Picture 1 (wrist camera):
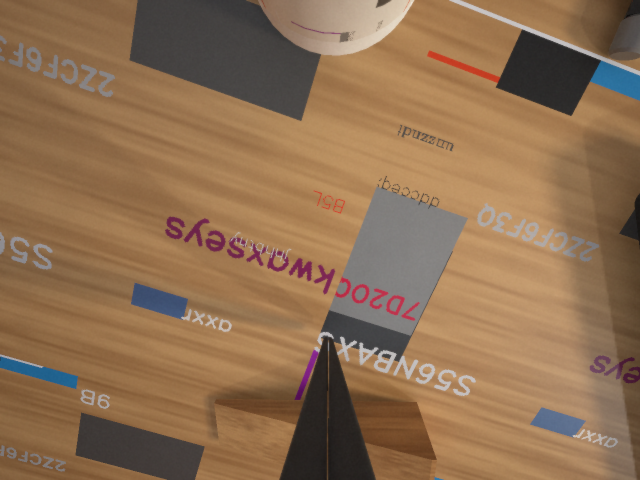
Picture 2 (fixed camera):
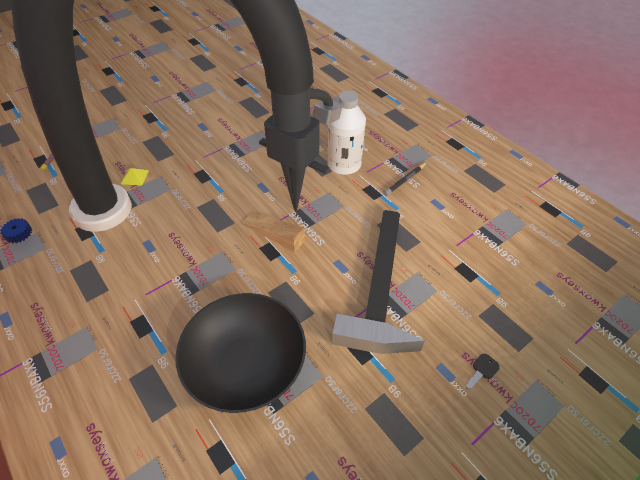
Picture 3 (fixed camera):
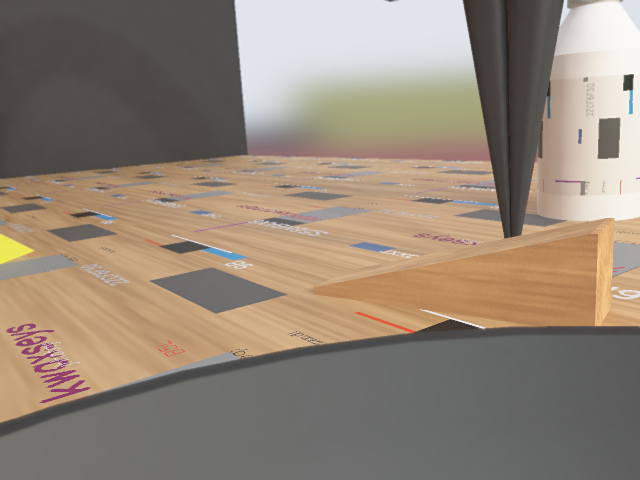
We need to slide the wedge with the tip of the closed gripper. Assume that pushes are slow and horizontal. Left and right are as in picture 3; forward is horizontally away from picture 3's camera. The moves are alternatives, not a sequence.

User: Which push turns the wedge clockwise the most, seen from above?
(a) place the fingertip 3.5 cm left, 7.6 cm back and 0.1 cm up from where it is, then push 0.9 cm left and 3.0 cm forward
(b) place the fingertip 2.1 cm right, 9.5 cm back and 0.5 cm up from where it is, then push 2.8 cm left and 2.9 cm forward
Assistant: (a)
